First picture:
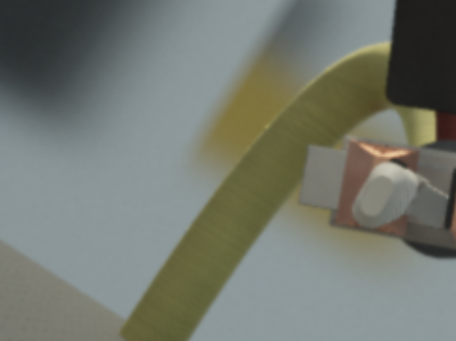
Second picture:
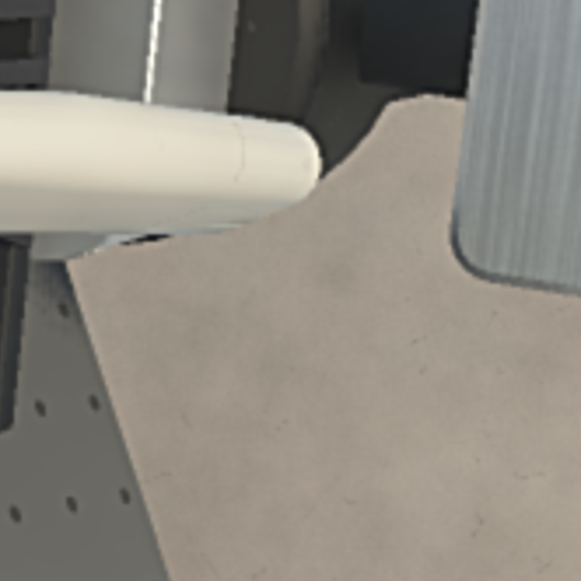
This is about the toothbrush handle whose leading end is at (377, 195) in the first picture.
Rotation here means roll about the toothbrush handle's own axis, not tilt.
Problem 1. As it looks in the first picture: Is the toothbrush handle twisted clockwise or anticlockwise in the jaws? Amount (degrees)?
Clockwise, 21°
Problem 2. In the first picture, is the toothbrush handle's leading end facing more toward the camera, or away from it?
Toward
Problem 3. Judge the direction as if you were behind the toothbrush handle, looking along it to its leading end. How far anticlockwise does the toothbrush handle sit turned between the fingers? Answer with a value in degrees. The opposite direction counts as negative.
21
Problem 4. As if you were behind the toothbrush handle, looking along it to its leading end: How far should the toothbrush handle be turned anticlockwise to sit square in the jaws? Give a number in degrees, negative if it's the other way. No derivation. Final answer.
-21
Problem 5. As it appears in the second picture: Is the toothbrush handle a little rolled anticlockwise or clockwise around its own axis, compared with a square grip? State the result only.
Anticlockwise
